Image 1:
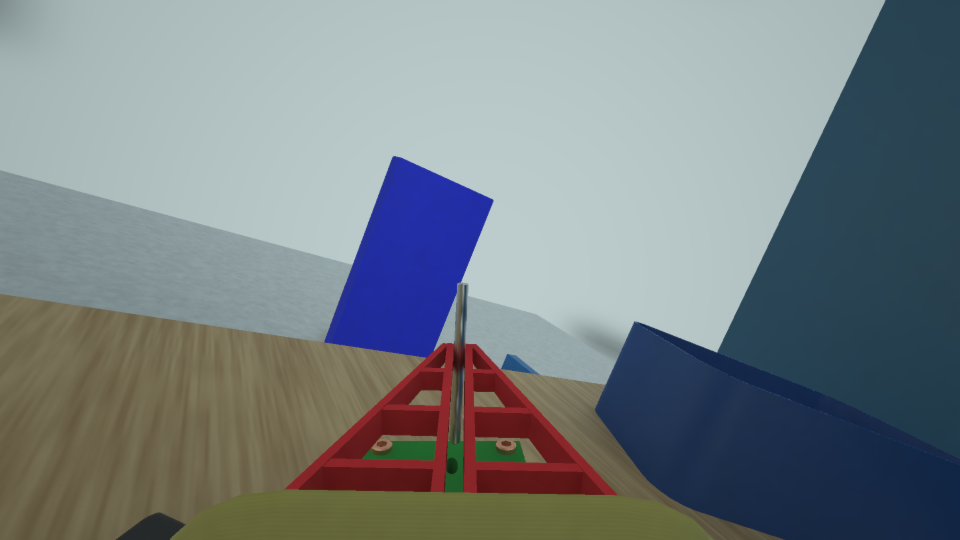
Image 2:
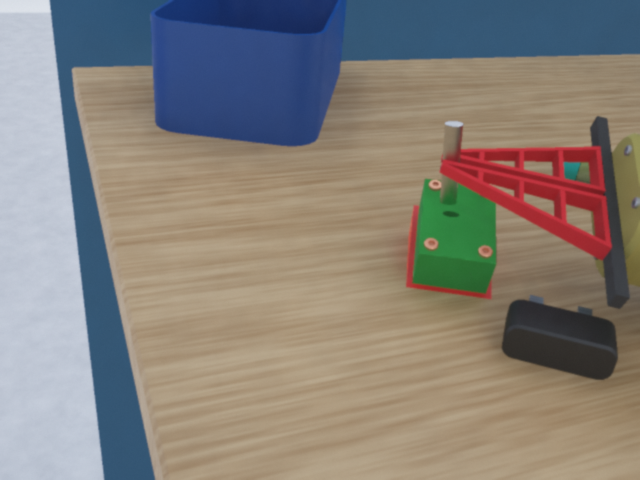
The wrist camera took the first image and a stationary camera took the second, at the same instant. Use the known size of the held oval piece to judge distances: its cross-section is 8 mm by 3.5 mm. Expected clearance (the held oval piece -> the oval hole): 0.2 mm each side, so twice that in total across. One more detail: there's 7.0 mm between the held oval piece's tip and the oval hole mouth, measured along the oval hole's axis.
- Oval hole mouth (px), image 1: (451, 465)
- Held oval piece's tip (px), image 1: (454, 439)
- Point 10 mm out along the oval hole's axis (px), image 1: (452, 434)
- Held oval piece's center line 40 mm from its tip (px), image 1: (461, 310)
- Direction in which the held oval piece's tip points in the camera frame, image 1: [-0.05, 1.00, 0.02]
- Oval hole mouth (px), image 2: (450, 214)
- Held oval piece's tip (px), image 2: (448, 202)
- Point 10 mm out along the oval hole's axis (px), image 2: (454, 200)
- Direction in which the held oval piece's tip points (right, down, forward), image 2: [0.08, 0.68, 0.73]
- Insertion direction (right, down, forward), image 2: [-0.03, 0.65, 0.76]
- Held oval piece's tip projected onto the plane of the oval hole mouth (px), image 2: (445, 212)
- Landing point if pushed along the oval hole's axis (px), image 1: (454, 460)

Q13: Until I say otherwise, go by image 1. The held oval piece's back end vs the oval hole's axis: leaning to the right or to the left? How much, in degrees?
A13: Right, 1°

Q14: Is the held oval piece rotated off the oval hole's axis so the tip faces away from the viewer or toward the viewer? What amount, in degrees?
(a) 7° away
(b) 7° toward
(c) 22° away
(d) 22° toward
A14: b

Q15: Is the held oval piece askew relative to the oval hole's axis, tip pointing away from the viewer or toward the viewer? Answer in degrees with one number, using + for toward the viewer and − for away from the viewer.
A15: 7

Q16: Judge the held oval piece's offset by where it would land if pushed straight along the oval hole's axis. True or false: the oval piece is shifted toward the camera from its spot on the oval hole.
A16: False

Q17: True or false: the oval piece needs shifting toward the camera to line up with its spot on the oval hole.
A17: True

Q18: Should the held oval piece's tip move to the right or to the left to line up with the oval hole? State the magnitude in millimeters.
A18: Left, 0.7 mm
